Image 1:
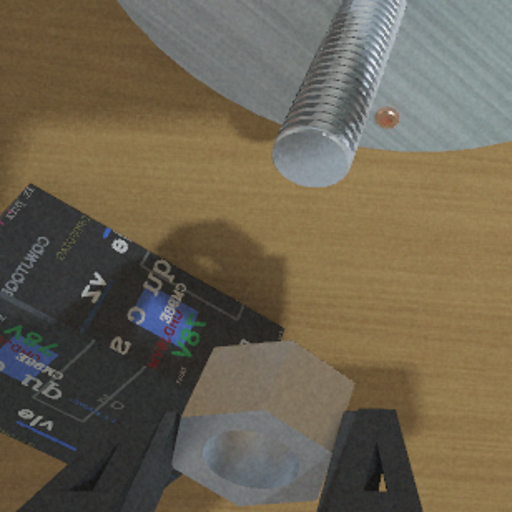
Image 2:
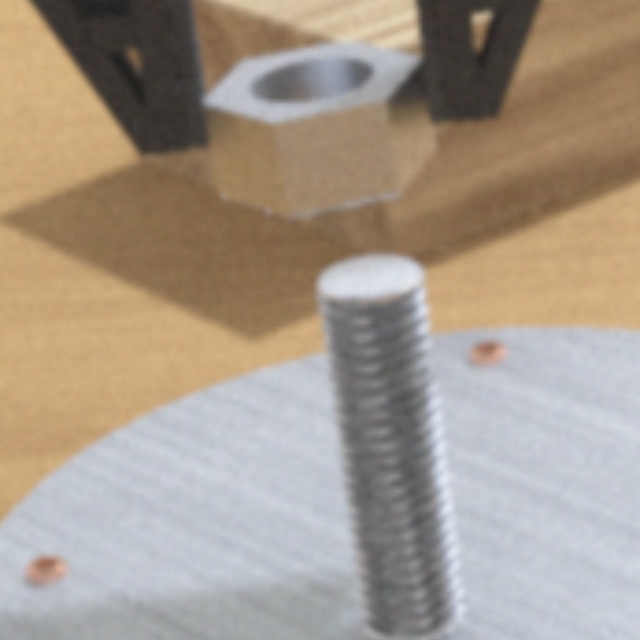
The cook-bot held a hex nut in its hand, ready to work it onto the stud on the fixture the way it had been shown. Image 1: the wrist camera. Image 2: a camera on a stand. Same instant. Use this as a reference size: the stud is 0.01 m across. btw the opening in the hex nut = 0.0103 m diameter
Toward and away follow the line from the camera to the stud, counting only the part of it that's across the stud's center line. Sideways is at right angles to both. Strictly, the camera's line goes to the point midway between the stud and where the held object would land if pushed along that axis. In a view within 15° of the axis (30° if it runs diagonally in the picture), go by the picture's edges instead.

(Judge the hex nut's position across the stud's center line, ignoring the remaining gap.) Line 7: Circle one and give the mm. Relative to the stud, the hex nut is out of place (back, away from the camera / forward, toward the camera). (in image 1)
Back, away from the camera, 17 mm

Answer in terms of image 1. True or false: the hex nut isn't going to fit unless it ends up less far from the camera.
True

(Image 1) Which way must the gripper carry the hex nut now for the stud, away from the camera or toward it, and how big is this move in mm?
Toward the camera, 17 mm.

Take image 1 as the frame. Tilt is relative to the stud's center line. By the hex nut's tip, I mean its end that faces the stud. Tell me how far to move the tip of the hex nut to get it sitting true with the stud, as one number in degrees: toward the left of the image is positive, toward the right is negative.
2°

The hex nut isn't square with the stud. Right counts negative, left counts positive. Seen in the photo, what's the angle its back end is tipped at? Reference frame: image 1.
2°

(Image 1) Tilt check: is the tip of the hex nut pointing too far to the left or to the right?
right

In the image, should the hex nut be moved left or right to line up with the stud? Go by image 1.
Left

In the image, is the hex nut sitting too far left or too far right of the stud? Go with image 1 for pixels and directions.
Right

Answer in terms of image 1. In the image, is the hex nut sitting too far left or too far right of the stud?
Right
